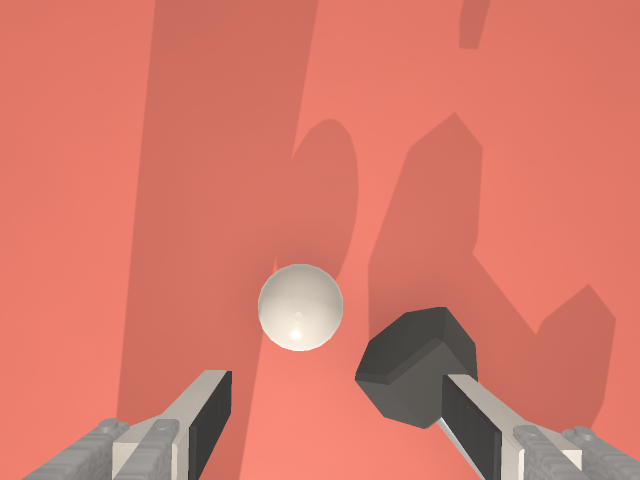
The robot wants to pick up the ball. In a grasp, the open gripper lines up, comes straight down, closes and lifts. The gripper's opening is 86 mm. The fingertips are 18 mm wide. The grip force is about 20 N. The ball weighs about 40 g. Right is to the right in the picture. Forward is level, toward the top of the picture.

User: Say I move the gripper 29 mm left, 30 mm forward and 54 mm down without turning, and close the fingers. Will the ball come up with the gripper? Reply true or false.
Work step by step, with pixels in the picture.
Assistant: Open fingertips: (206, 294) and (355, 297)
Their height above the table: 31 mm
Way in: clear.
The fingers overlap it by 20 mm from their tips.
Width at the pads: 47 mm
Once gripped, the pads press on it about 10° from head-on.
Weight: about 40 g
Center of mass: (300, 306), 7 mm horizontally from the middle of where it's gripped
The pads can hold that.
Answer: true

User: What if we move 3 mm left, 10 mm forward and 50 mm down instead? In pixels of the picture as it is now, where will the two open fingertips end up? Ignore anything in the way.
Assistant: (250, 332) and (402, 335)
